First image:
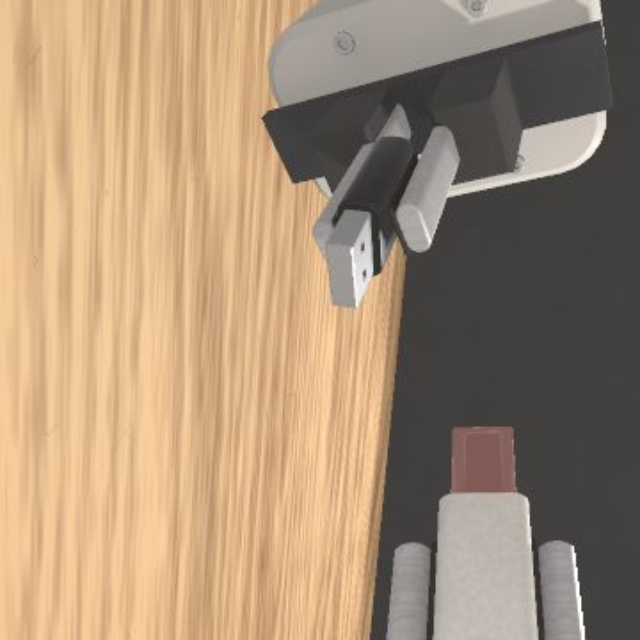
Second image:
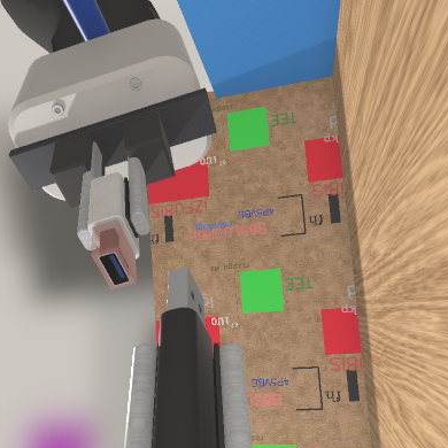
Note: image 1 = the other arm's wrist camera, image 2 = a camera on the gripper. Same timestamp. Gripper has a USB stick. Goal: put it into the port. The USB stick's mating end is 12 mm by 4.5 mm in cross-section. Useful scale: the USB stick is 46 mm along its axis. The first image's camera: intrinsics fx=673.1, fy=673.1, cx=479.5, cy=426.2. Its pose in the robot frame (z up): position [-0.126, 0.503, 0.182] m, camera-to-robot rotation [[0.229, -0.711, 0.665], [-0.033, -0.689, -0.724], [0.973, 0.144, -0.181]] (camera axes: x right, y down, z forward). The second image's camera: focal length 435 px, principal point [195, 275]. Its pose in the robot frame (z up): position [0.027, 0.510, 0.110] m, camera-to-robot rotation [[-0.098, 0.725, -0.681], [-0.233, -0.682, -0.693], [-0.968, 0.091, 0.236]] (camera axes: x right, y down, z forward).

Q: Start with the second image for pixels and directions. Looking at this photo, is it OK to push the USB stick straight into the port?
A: No. Tilt the USB stick's back end 7 degrees right and 4 degrees to the near side, pivoting on its tip. Twist it 4 degrees clockwise, as seen from its back end. Move the USB stick 18.3 mm left and 19.5 mm to the far side. Then guide it straight in.
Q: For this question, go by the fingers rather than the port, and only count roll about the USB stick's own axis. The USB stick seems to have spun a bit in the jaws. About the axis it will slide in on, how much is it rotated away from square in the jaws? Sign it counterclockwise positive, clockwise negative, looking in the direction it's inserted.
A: 19°
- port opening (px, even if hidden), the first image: [483, 461]
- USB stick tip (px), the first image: [341, 277]
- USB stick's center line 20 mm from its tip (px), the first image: [370, 219]
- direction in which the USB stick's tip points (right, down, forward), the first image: [-0.13, 0.70, -0.70]
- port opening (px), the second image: [114, 269]
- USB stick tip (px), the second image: [186, 285]
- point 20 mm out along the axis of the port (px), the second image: [114, 319]
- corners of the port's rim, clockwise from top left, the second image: [98, 257], [114, 252], [129, 280], [114, 285]
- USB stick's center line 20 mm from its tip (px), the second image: [186, 361]
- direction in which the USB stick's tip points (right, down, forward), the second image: [-0.01, -0.73, 0.68]
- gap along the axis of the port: 28.7 mm
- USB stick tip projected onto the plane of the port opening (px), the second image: [174, 212]
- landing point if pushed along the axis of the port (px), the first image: [313, 398]
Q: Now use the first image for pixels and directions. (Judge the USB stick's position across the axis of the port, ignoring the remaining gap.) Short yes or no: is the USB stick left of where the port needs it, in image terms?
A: Yes
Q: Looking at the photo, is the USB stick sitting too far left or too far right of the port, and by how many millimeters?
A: Too far left, 24.9 mm
